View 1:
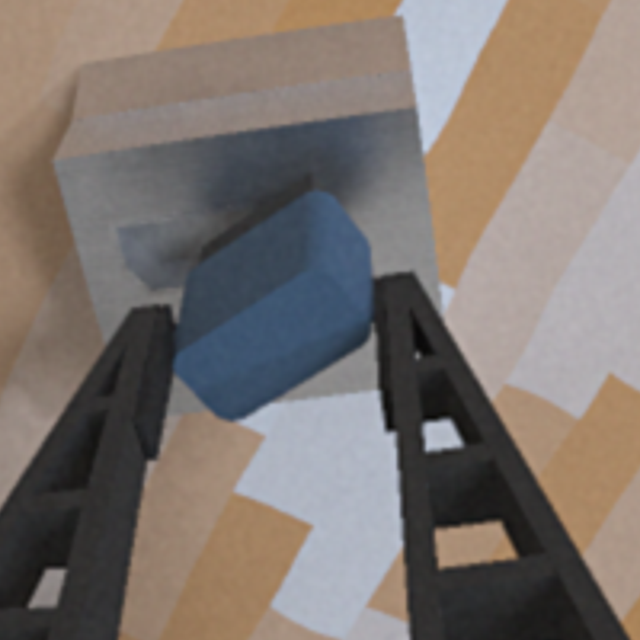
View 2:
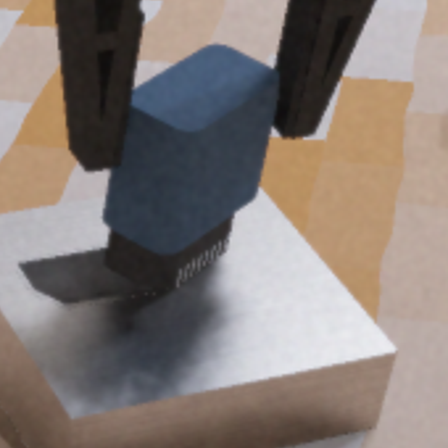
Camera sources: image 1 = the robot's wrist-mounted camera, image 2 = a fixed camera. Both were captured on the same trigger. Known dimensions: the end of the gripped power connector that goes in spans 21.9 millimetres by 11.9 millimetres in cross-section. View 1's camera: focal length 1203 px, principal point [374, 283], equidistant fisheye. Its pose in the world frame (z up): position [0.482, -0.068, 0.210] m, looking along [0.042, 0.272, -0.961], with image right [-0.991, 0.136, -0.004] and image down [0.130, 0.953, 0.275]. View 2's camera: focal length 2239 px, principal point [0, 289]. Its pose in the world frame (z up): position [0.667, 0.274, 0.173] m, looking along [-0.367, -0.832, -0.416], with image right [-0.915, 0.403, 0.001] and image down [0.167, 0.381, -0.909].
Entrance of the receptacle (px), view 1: [191, 251]
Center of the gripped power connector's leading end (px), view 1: [278, 236]
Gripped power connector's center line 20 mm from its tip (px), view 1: [274, 299]
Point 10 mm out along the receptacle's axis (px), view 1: [184, 282]
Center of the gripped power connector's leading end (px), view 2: [171, 255]
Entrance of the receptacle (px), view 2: [93, 274]
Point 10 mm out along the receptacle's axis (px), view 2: [101, 225]
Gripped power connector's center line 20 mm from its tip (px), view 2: [190, 155]
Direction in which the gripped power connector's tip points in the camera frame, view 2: [-0.11, 0.79, 0.60]
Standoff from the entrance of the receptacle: 0.3 mm
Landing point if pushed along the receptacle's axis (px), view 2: [170, 257]
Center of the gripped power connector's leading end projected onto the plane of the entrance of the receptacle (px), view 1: [278, 235]
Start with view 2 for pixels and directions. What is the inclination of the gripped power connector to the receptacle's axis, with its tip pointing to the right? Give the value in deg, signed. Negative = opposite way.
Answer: 0
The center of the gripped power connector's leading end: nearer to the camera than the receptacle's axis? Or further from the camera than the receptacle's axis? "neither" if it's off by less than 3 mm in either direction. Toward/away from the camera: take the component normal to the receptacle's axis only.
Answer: Further
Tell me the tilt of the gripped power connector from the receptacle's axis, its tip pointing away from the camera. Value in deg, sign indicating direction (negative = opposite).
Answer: -1
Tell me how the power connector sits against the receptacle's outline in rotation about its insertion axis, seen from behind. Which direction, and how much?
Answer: Counterclockwise, 27 degrees
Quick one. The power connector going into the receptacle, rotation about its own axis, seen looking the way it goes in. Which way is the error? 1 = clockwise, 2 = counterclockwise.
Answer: 2
